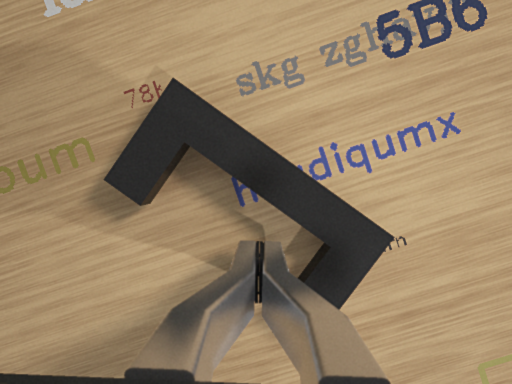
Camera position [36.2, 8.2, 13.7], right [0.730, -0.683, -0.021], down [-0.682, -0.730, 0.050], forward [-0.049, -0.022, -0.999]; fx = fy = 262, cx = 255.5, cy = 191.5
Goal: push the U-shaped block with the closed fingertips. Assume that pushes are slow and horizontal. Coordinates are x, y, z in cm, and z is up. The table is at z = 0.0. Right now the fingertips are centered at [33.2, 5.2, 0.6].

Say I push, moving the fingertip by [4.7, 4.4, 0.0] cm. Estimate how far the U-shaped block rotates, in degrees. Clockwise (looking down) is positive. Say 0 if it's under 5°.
-33

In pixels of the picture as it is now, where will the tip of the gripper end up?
[269, 133]
